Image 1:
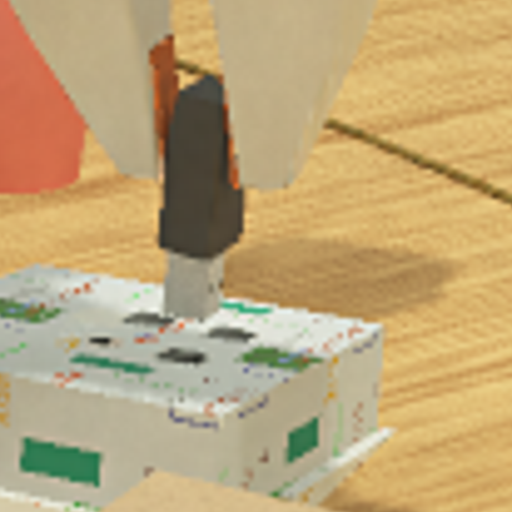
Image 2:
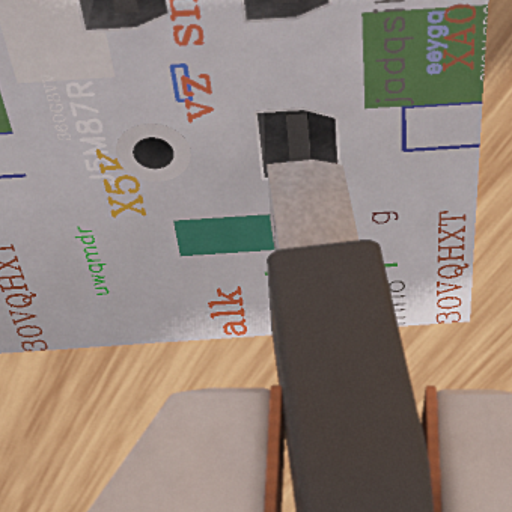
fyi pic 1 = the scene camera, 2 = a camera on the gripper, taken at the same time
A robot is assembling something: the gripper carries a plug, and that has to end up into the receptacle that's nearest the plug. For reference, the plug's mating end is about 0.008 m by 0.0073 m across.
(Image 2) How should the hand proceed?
Tilt the plug's back end 6 degrees to the left and 9 degrees toward the viewer, pivoting on its tip. Turn it 2 degrees anticlockwise, as seen from its back end. Shift the plug 0.5 mm to the left and 0.7 mm away from the viewer. Then guide it straight in.
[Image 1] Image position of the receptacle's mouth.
(184, 357)
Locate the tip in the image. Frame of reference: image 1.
(192, 311)
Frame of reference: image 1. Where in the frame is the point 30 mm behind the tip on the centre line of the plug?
(209, 142)
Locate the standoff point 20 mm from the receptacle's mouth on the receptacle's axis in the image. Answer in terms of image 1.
(192, 238)
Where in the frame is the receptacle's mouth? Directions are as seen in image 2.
(298, 143)
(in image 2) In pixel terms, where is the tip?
(305, 186)
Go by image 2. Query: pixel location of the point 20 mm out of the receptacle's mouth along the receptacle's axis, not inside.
(303, 281)
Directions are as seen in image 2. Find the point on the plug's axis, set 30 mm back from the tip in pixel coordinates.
(355, 467)
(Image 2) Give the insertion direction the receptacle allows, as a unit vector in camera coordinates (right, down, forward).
[-0.06, -0.65, 0.76]
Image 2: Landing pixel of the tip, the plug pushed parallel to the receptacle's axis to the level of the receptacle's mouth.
(303, 138)
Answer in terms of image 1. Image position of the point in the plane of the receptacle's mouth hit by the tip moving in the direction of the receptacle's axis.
(188, 356)
